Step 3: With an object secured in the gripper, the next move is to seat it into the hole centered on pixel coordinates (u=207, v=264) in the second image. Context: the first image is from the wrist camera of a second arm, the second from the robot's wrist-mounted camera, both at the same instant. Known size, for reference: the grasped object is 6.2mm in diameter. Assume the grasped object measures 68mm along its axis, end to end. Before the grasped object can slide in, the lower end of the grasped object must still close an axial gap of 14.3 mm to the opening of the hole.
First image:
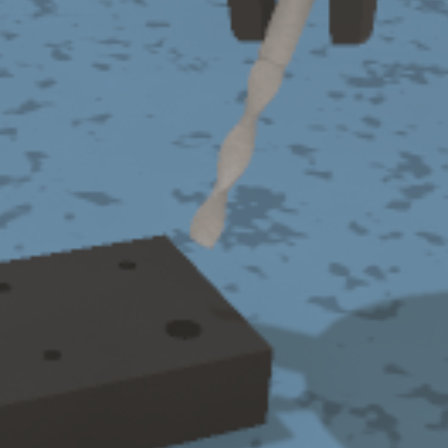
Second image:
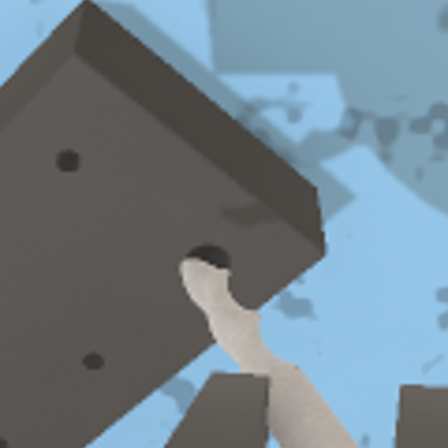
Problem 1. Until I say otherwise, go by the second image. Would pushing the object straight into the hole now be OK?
No. Swing the object's tail end 12° left and 19° to the far side, pivoting on its leading end. Shift the object 0.9 mm right and 10.2 mm to the far side. Then guide it straight in.
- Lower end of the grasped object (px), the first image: (200, 242)
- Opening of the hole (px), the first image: (183, 329)
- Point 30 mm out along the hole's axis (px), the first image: (190, 190)
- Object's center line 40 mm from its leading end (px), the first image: (277, 48)
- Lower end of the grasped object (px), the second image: (201, 271)
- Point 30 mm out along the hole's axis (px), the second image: (211, 407)
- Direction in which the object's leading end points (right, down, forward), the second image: [-0.36, -0.39, 0.85]
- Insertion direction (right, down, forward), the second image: [-0.13, -0.68, 0.72]
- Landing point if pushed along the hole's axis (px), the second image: (200, 209)
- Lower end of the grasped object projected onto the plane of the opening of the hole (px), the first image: (196, 304)
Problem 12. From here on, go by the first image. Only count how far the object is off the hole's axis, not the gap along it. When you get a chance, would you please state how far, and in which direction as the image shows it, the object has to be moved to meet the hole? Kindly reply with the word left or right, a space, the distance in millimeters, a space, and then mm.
left 2.4 mm
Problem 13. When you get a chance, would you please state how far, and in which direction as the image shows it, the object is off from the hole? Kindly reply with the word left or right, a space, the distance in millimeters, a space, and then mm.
right 2.4 mm
